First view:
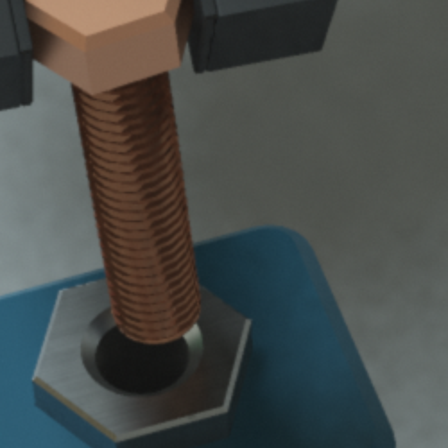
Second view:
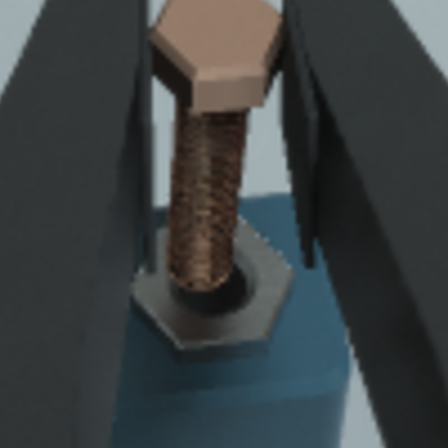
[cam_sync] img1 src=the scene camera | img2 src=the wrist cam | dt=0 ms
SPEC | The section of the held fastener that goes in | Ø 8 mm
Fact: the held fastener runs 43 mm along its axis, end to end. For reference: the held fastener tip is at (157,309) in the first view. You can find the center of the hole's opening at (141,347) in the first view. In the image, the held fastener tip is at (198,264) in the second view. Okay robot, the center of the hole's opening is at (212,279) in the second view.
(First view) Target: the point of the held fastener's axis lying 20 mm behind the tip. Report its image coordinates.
(133,166)
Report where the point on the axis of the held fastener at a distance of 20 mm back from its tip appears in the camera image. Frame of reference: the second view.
(207,164)
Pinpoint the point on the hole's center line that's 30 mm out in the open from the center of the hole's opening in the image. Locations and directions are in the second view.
(214,126)
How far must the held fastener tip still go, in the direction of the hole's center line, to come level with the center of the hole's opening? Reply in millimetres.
4 mm
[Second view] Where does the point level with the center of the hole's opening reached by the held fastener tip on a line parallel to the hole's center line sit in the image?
(198,284)
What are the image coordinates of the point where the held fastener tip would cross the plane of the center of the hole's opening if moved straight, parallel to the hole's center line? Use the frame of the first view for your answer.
(159,339)
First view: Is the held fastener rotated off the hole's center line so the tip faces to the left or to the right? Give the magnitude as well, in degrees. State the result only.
right, 3°
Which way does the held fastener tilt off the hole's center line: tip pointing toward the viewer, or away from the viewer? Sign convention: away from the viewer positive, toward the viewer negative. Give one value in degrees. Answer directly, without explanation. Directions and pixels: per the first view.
0
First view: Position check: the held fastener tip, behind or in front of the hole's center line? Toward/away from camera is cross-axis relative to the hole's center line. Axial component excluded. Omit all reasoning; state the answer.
behind
